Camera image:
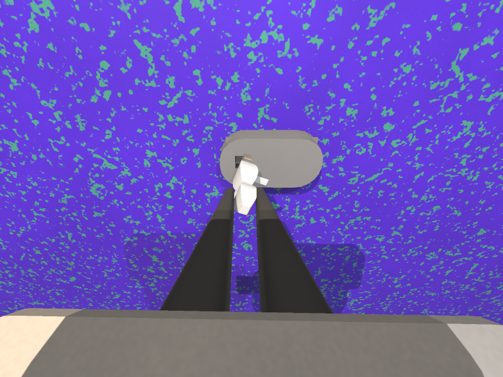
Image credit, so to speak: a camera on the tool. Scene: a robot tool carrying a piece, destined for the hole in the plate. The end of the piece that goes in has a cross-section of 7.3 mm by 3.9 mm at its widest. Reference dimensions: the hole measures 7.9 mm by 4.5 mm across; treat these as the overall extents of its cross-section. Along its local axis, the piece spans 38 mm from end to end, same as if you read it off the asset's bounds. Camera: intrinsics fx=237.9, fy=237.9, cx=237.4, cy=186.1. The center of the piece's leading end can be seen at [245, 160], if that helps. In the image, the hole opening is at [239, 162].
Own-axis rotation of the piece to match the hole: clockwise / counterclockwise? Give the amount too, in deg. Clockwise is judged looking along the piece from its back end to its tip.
Counterclockwise, 20°
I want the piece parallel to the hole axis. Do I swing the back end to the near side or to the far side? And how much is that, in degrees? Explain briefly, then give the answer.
Tip at [245, 160]
30 mm back along its center line: [244, 197]
If it were straight, that would be at [245, 198]
The difference has a component of 1.4 px to the near side
At about 1.99 px/mm, that's 1.4 / 1.99 = 0.7 mm
Its back end leans asin(0.7 / 30) = 1° that way, so its tip points to the far side
=> Far side, 1°
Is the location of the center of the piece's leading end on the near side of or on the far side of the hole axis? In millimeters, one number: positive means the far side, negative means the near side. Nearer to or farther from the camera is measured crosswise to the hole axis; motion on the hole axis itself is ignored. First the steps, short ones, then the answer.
Tip at [245, 160], hole at [239, 162]
Gap along the axis ≈ 15.9 mm
Pushed straight in, it lands at [245, 145]
Its miss has a component of 16.6 px to the near side
Scale that way ≈ 1.58 px/mm
Offset = 16.6 / 1.58 = 10.5 mm
=> -10.5
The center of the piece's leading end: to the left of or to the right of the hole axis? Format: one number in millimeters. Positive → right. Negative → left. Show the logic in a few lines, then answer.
Tip at [245, 160], hole at [239, 162]
Gap along the axis ≈ 15.9 mm
Pushed straight in, it lands at [245, 145]
Its miss has a component of 5.6 px right
Scale that way ≈ 1.78 px/mm
Offset = 5.6 / 1.78 = 3.1 mm
=> +3.1
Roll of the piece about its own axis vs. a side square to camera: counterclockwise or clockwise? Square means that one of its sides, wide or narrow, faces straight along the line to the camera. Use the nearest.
Clockwise
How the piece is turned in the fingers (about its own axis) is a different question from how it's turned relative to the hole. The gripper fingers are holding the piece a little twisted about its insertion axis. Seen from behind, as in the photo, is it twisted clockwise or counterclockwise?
Clockwise
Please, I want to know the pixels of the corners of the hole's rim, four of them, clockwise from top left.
[235, 156], [243, 156], [243, 168], [235, 168]
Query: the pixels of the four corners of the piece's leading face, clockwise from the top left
[244, 152], [251, 155], [246, 167], [239, 165]
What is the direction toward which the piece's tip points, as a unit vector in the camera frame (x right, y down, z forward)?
[0.03, -0.57, 0.82]
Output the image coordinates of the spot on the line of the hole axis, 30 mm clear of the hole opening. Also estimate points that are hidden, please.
[238, 194]
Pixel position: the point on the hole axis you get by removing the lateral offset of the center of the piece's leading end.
[238, 177]
